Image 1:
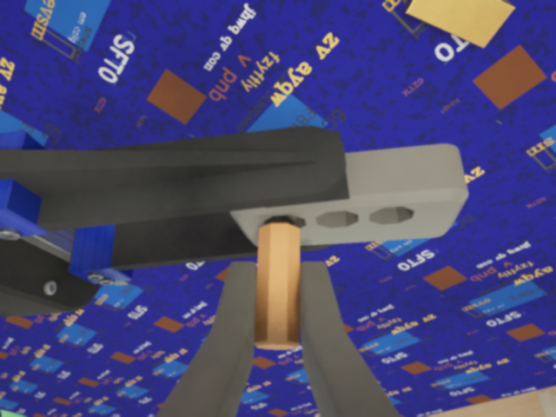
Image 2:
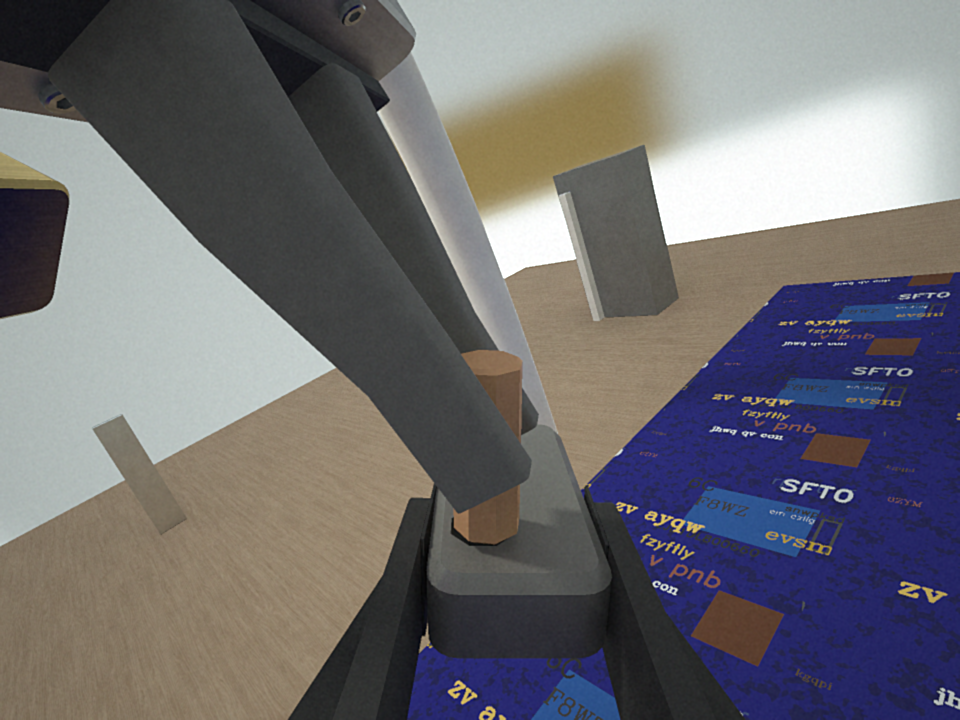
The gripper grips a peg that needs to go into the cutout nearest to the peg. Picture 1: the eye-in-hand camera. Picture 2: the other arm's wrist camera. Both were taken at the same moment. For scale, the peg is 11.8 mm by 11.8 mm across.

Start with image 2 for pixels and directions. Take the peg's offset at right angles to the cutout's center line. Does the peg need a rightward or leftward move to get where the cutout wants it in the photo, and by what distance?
Leftward, 0.9 mm

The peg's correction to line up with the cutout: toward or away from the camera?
Away

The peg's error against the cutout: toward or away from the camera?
Toward
